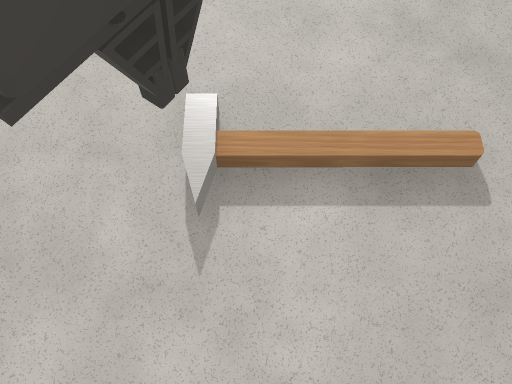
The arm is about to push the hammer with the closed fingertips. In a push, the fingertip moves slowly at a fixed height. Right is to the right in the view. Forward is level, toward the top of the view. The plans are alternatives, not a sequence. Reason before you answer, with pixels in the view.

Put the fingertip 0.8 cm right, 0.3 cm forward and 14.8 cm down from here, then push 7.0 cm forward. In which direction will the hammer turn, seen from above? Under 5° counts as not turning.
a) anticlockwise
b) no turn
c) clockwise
Center of mass: [218, 144]
Path: [215, 228] to [218, 137]
The line of the push goes through the center of mass.
That leaves almost no lever to turn it.
Answer: b

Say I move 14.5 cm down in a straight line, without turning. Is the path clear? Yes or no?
Path of the gripper's tip: [165, 89] to [202, 231]
Height above the table: 15.7 cm to 1.2 cm
Nothing is in the way.
Answer: Yes
